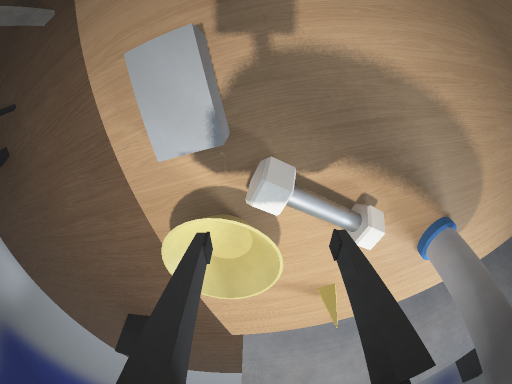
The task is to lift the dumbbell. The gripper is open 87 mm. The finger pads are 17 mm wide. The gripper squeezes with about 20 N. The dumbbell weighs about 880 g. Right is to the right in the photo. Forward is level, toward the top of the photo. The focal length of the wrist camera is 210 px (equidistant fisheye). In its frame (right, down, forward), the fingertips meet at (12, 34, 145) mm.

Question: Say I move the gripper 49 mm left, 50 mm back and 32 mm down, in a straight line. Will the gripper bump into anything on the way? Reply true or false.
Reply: false

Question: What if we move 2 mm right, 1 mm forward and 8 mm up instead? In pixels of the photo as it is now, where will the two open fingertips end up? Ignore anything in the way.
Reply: (211, 247) and (336, 244)

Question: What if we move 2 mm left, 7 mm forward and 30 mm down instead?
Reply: (214, 209) and (320, 207)

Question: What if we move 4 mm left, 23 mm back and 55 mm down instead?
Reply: (219, 219) and (307, 218)

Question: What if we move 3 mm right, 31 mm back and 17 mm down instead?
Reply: (222, 253) and (321, 251)
